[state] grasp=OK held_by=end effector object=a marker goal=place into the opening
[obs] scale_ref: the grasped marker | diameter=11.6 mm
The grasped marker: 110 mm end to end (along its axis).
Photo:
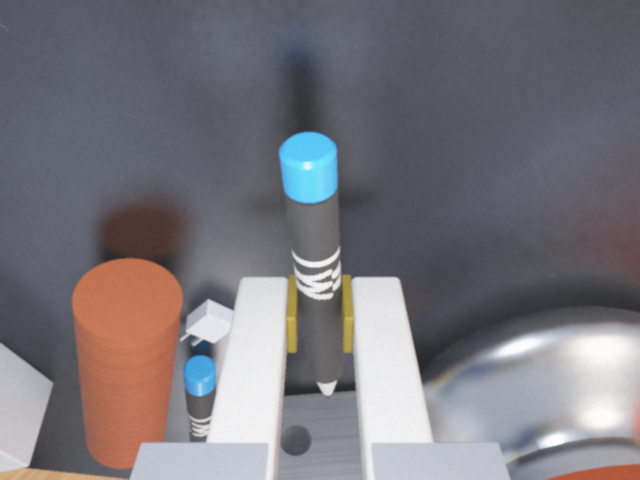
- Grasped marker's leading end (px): (328, 397)
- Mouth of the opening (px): (295, 440)
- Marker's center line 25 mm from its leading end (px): (325, 361)
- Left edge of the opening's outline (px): (280, 441)
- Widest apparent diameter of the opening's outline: 32 px
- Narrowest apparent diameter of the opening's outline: 30 px
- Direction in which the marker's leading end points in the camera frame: [0.05, 0.67, 0.74]
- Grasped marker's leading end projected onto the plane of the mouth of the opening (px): (328, 432)
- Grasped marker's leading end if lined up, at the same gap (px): (291, 405)
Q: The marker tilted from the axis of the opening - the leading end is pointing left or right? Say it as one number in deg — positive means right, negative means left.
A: 2
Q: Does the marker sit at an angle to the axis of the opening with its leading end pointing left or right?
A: Right
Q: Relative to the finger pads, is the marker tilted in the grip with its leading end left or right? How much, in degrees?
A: 3° right
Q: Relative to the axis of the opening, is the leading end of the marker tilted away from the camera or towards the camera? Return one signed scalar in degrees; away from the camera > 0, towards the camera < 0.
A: 1
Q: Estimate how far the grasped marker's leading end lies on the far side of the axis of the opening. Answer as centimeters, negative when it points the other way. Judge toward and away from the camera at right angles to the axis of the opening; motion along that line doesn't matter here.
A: 0.20
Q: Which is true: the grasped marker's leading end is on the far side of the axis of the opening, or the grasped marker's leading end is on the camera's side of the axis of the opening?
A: Far side
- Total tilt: 2°
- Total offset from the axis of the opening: 1.28 cm
